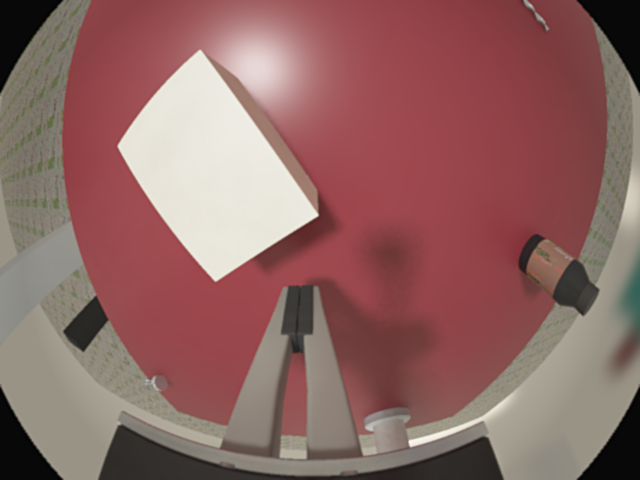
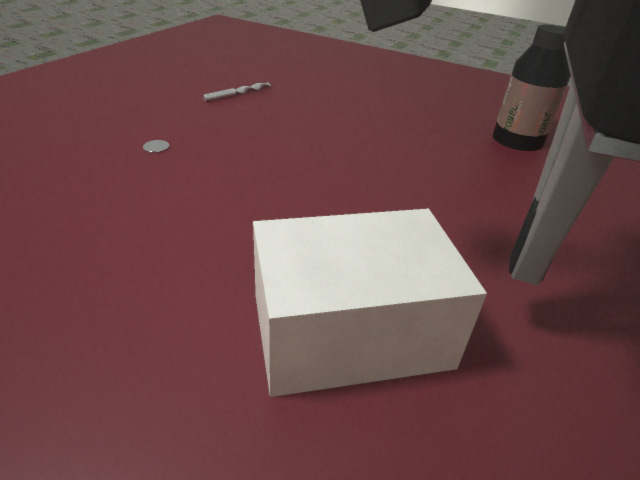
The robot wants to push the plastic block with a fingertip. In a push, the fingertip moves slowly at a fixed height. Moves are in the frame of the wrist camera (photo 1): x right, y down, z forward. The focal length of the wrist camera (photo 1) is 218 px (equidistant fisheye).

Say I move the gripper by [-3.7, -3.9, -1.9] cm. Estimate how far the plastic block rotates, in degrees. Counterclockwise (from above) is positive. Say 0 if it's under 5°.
-13
